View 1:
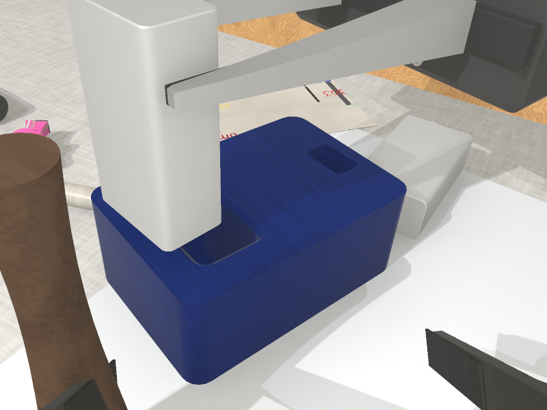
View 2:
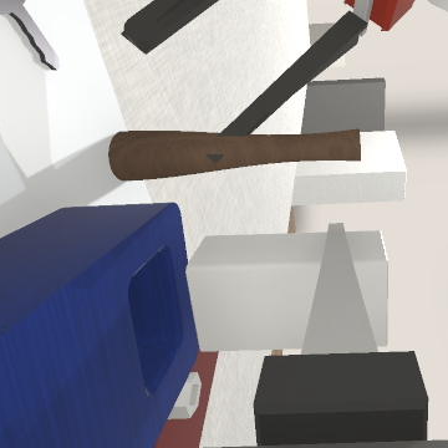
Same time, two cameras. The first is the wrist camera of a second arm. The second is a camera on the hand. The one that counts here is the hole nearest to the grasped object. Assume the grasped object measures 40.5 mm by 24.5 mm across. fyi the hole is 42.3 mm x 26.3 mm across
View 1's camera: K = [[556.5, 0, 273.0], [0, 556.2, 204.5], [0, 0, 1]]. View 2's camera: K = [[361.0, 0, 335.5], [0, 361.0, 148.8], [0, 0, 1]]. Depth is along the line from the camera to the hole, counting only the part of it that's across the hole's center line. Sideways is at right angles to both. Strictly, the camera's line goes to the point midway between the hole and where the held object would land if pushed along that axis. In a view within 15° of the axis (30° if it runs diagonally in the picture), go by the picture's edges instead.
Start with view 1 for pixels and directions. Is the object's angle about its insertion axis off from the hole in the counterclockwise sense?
Yes.
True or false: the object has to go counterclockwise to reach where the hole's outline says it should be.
False.
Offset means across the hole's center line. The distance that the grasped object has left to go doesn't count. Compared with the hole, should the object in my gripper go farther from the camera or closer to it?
It should go farther from the camera.
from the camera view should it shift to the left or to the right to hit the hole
to the right
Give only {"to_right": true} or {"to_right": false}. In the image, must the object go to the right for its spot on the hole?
{"to_right": true}
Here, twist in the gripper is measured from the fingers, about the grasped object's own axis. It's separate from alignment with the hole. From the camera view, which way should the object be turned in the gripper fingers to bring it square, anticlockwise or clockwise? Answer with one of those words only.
clockwise
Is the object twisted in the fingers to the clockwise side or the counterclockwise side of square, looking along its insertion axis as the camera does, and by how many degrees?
the counterclockwise side, 5 degrees
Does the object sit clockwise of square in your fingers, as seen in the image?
No
